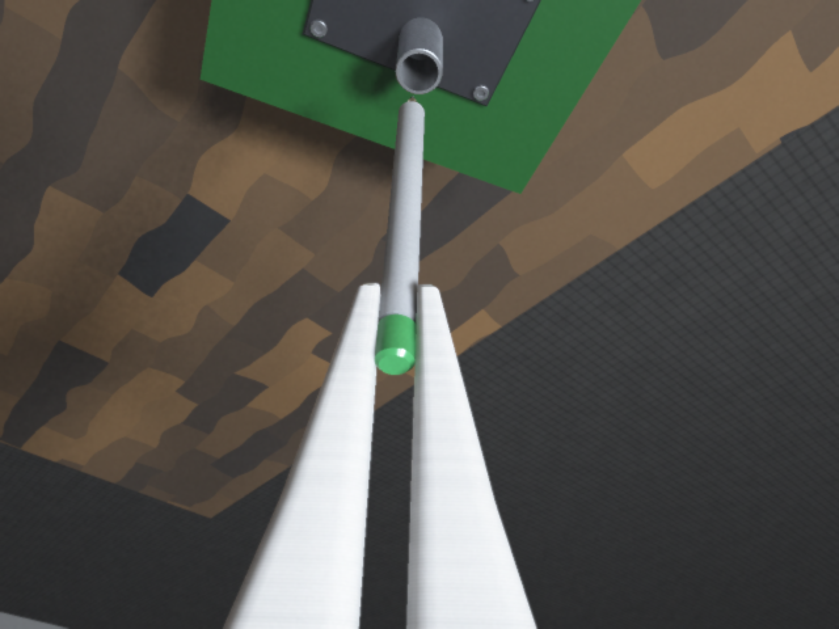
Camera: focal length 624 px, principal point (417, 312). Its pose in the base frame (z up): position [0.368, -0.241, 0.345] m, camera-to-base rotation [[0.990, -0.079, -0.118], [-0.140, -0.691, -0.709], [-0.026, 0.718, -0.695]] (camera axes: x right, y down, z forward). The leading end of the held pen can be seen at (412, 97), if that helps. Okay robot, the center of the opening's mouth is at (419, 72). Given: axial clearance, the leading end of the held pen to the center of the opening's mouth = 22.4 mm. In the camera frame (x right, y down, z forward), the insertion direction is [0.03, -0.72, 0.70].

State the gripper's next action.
It's lined up and straight, so push it straight in.
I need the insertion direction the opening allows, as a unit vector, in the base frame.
[0.00, 0.00, -1.00]
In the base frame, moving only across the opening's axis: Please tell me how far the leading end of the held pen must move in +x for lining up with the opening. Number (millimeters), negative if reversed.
1.3
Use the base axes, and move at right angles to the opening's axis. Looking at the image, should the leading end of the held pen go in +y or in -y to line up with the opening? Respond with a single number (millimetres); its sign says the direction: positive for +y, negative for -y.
-2.1
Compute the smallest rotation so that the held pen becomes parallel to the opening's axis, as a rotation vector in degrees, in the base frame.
[0, 0, 0]
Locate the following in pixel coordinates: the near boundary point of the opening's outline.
(420, 53)
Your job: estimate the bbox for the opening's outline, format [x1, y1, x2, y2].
[399, 53, 438, 91]
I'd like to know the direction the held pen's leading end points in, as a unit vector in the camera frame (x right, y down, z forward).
[0.03, -0.72, 0.70]
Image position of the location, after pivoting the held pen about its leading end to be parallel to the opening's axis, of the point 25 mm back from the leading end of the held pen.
(409, 137)
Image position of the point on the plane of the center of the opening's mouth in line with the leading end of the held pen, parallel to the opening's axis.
(414, 67)
